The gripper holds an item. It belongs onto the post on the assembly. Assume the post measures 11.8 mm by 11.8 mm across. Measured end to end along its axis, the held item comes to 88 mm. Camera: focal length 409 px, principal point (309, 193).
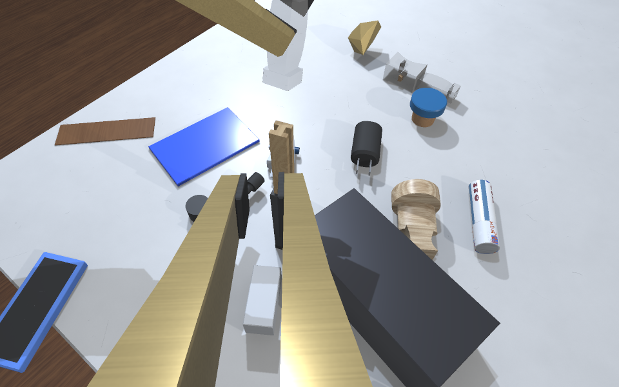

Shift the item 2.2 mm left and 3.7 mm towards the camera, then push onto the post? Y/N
No. Swing the item's top 8° left and 16° towards the camera, pivoting on its bottom. Twist it 8° counterclockwise, as seen from its top. Then make that move, and push it straight on.

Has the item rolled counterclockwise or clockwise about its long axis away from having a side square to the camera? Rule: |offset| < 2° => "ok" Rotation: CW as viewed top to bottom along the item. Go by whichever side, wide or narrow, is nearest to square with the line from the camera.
clockwise

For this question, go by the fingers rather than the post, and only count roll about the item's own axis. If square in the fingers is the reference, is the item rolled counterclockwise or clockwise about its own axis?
clockwise
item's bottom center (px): (282, 82)
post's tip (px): (281, 128)
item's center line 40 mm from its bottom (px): (289, 6)
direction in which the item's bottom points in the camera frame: [-0.14, 0.78, 0.61]
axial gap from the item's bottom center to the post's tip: 32.8 mm
